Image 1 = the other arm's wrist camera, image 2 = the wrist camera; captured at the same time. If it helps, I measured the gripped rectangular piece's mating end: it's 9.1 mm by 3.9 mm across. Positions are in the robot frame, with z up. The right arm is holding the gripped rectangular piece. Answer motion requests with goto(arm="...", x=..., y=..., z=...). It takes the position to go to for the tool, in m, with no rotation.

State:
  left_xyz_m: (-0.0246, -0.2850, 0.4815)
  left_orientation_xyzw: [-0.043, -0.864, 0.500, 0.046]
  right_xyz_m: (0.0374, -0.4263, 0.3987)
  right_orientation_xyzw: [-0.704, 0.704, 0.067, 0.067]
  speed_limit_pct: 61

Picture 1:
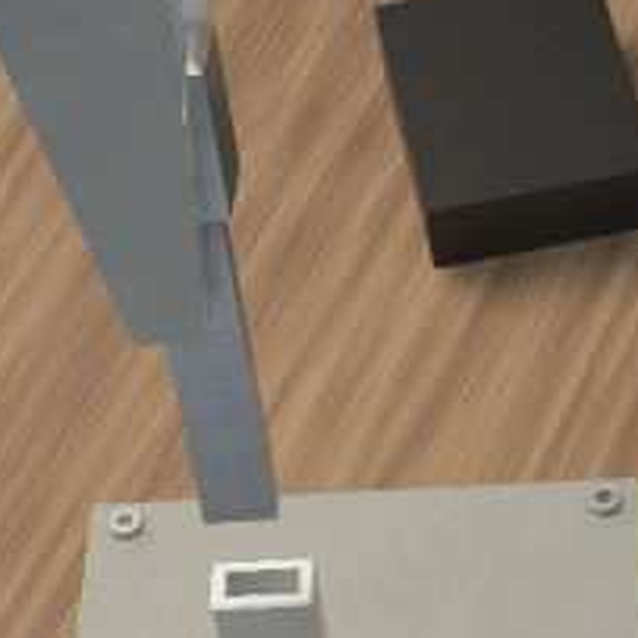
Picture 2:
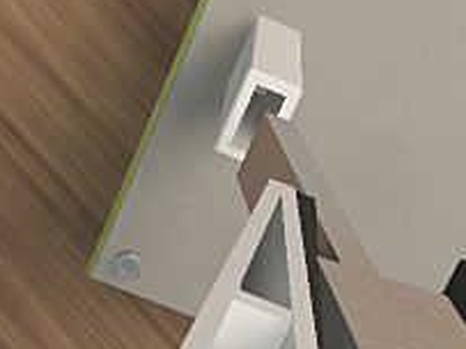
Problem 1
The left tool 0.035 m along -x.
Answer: goto(arm="left", x=-0.0596, y=-0.2850, z=0.4815)
